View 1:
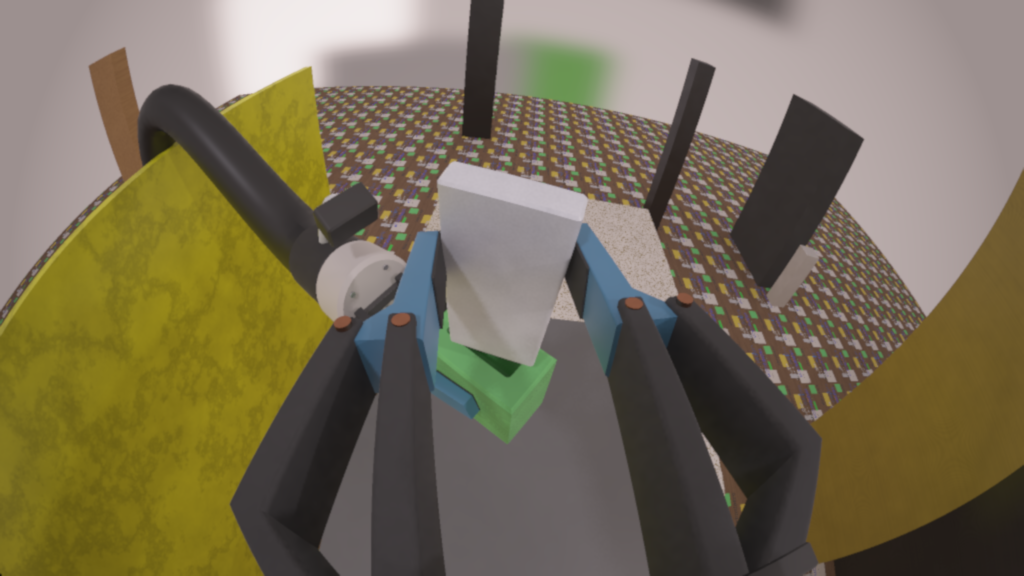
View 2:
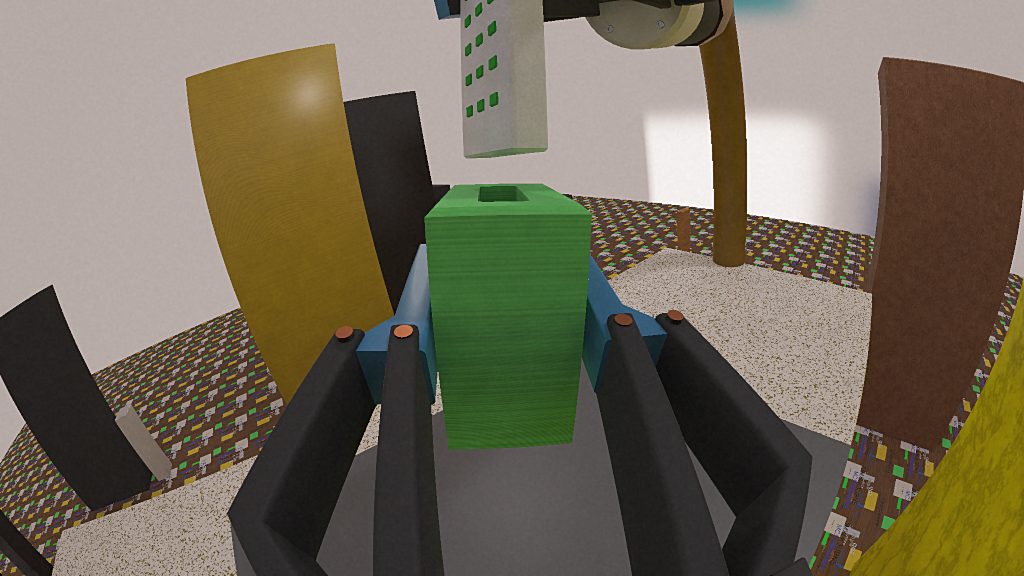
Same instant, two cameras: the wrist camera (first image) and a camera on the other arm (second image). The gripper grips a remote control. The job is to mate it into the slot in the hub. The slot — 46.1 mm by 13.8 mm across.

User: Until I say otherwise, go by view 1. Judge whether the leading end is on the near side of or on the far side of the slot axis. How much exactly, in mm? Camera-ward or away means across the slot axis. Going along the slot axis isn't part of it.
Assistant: 5.7 mm to the near side
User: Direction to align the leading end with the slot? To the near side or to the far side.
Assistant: Far side
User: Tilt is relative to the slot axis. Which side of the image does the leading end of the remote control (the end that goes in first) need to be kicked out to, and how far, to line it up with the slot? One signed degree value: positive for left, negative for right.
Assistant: -3°
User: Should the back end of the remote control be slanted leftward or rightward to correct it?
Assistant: It should be slanted leftward.
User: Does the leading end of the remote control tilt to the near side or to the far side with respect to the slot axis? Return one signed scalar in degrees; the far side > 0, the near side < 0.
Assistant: +1
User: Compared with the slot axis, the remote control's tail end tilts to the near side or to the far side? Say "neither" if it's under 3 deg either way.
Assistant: neither
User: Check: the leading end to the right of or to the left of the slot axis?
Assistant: Right
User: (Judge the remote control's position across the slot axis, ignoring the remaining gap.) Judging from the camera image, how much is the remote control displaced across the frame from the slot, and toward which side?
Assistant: 5.8 mm toward the right
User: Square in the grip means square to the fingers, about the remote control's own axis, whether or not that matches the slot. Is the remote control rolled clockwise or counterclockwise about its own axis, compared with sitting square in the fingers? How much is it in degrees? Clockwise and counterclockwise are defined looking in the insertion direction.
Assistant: 22 deg clockwise
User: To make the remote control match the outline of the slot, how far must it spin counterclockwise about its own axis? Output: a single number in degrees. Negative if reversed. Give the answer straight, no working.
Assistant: -22
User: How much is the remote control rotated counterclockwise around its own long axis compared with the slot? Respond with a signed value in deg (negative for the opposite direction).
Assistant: +22
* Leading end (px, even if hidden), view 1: x=494, y=344
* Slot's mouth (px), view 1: x=483, y=345
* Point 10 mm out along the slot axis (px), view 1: x=483, y=337
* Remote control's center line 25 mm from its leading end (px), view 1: x=497, y=320
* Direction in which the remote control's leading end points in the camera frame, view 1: [-0.09, 0.60, 0.79]
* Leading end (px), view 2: x=500, y=155
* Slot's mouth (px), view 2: x=500, y=192
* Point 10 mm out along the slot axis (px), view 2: x=500, y=161
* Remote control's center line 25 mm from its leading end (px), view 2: x=498, y=84
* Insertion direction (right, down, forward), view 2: [0.00, 0.94, 0.33]
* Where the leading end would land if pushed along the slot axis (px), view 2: x=500, y=189
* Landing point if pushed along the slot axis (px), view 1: x=494, y=354
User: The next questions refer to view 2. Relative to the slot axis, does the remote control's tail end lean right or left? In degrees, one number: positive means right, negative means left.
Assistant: -1
